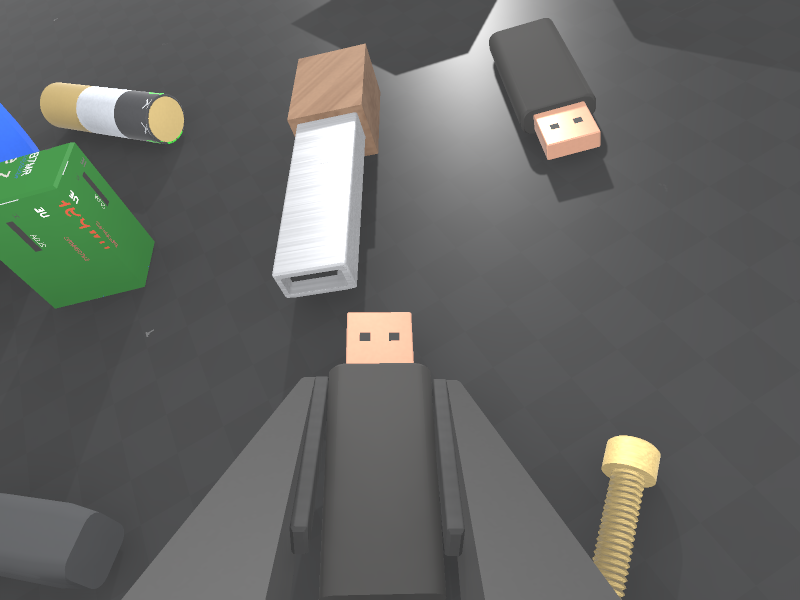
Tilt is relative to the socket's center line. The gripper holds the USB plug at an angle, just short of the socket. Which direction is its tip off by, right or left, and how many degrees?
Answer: Left, 2 degrees

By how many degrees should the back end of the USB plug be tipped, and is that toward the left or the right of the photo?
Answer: 2°, toward the left.

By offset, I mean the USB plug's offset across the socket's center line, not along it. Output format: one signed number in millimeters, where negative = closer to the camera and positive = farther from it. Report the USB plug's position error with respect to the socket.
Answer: -2.3

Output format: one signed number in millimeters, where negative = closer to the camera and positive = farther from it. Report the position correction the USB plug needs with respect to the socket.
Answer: 2.3

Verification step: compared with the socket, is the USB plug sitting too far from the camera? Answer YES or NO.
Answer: NO

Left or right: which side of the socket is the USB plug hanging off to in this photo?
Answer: right

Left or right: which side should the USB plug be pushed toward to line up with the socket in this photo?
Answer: left

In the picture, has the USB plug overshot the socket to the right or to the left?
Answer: It has overshot to the right.

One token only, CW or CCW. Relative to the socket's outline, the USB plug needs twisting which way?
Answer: CCW

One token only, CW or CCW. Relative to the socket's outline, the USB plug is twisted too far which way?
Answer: CW
